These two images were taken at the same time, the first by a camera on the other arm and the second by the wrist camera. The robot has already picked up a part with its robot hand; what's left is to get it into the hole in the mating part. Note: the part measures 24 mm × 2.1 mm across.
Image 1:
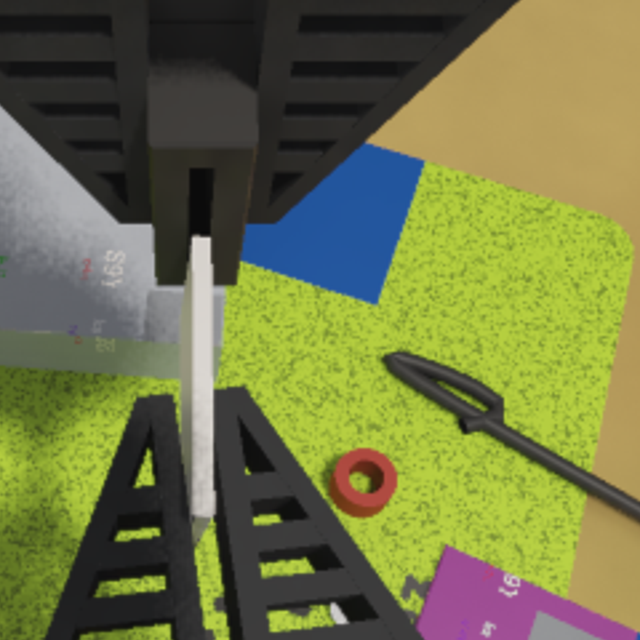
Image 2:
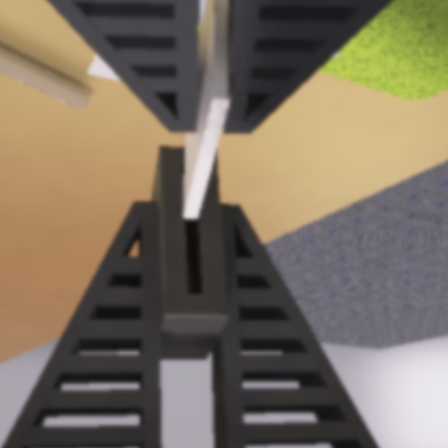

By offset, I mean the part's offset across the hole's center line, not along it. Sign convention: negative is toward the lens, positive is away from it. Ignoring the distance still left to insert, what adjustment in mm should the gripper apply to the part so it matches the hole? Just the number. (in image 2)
-13.2

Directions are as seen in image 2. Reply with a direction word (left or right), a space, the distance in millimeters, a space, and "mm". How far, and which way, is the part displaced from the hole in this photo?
left 3.0 mm

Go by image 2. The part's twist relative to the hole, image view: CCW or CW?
CW

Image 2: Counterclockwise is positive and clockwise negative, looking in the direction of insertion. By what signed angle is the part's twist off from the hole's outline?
-3°
